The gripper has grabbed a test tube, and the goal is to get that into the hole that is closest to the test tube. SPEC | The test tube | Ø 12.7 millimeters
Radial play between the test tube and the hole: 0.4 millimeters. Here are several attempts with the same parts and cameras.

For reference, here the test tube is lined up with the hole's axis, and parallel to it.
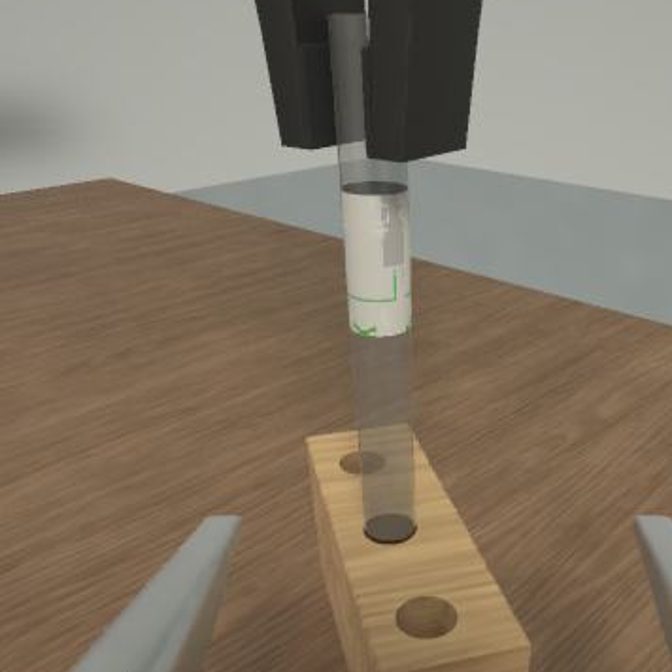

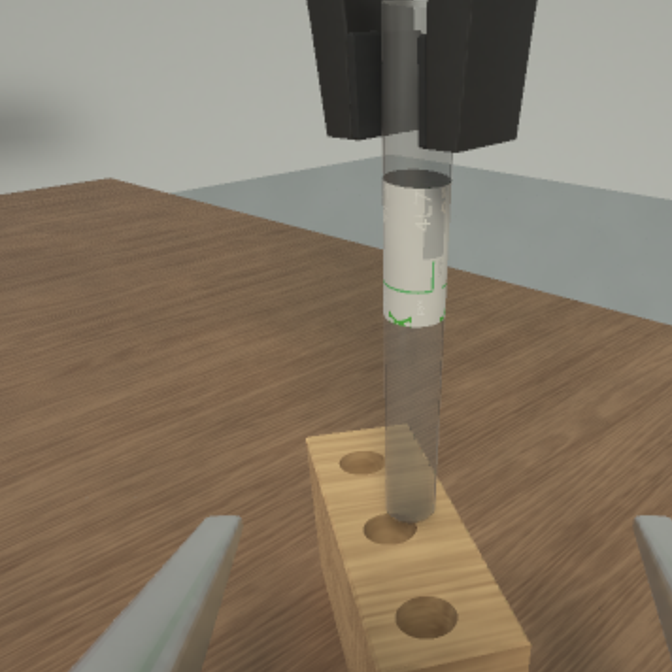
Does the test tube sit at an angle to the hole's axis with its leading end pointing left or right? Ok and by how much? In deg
Left, 2°

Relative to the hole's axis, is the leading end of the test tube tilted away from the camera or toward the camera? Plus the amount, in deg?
Away, 4°

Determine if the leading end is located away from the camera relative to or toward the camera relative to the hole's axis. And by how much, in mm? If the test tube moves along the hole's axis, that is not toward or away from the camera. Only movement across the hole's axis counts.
Away, 5.3 mm
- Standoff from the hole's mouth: 2.1 mm

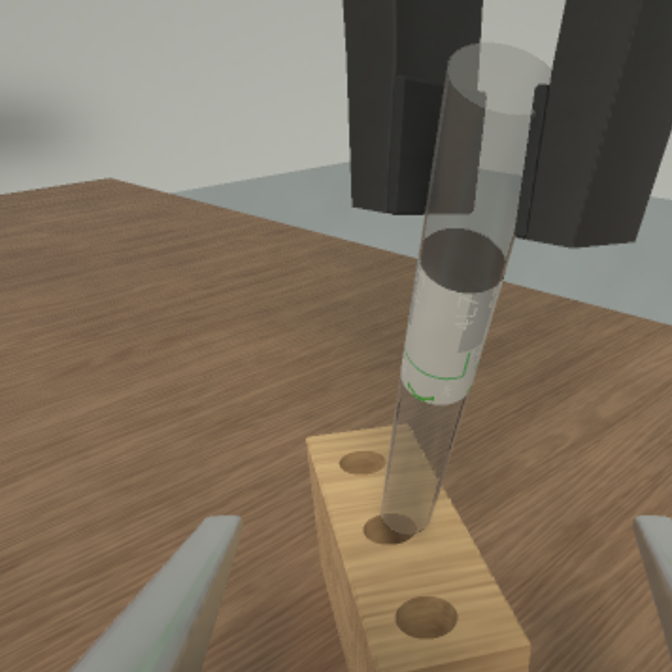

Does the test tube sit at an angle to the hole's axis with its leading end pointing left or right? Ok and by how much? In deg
Left, 6°

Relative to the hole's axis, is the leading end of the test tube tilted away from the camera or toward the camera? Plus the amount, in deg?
Away, 28°

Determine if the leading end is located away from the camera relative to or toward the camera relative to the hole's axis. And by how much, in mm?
Toward, 4.2 mm
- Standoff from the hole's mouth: 7.5 mm

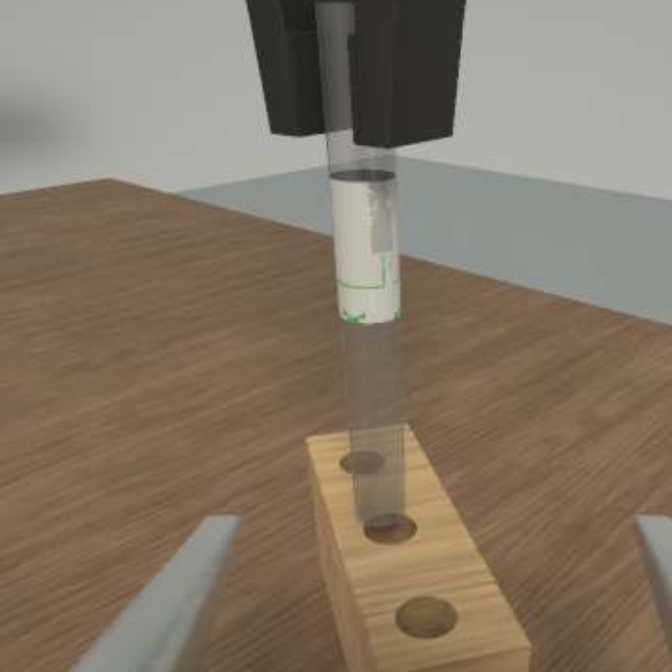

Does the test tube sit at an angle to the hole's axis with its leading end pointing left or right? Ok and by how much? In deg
0°

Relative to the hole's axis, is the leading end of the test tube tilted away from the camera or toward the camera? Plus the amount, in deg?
0°

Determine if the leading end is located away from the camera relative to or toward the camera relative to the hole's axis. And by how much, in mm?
Away, 3.3 mm
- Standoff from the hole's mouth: 1.7 mm

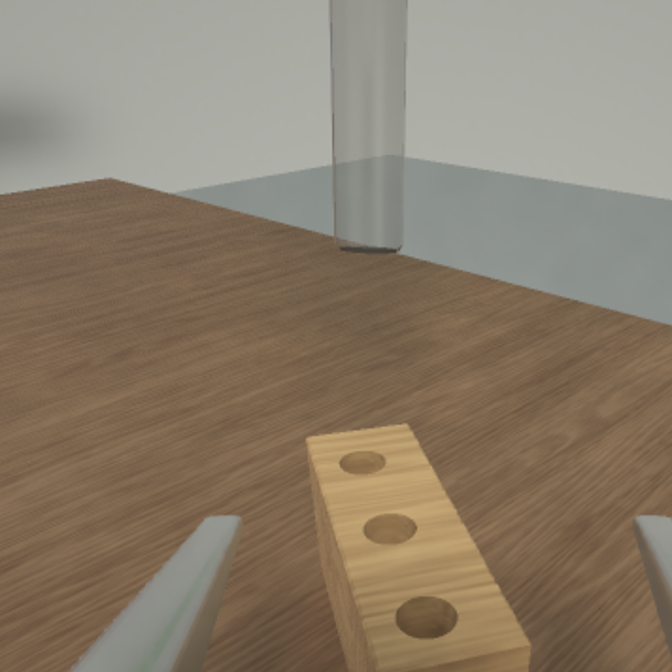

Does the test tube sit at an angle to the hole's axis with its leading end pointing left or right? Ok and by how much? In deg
Left, 3°

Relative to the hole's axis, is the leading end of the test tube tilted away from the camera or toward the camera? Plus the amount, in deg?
Toward, 9°

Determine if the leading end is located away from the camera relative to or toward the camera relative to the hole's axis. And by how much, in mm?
Toward, 5.8 mm
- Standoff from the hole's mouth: 68.8 mm
